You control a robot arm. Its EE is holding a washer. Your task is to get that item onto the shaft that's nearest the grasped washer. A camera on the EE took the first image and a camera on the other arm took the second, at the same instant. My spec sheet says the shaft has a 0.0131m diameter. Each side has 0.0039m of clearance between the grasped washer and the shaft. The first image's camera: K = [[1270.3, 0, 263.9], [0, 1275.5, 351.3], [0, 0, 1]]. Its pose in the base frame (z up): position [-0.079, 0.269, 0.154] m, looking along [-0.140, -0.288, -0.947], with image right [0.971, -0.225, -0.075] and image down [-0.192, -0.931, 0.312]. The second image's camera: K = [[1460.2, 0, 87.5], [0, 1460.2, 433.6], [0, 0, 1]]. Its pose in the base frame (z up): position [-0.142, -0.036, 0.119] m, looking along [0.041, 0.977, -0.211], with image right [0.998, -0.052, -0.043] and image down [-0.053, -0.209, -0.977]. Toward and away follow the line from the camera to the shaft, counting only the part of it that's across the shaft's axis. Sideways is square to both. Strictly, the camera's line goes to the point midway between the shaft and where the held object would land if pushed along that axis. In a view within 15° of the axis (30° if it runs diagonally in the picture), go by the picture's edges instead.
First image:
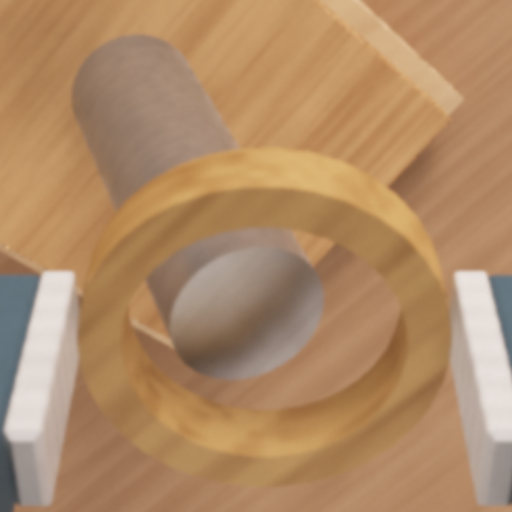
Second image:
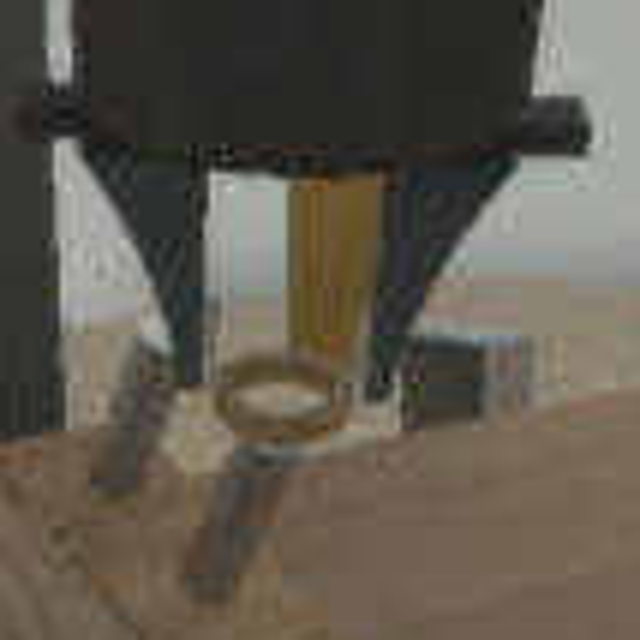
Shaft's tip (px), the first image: (248, 315)
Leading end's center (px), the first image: (264, 304)
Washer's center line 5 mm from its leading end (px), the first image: (264, 344)
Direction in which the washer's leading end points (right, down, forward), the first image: [0.00, -0.61, 0.79]
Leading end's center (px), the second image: (281, 409)
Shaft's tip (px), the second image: (272, 436)
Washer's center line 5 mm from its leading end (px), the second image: (282, 387)
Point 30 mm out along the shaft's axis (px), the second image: (328, 311)
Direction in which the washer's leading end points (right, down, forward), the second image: [0.03, 0.85, 0.53]
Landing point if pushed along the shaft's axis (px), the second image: (274, 425)
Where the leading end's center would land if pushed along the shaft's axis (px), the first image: (247, 274)
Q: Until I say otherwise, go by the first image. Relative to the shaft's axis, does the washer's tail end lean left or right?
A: Left
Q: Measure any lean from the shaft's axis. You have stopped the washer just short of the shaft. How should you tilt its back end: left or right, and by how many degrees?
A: Right, 16°
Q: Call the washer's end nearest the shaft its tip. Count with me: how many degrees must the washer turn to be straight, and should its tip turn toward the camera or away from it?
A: 8 degrees, toward the camera.
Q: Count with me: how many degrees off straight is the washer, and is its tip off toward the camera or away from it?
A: 8 degrees, away from the camera.
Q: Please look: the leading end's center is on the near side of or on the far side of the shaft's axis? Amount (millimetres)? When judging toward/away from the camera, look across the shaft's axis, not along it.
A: Near side, 3.8 mm
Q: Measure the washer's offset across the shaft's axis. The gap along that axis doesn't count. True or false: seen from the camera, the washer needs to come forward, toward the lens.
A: False
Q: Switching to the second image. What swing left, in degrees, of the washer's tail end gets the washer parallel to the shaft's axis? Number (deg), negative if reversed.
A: -18
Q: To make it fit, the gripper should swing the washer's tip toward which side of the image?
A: Left
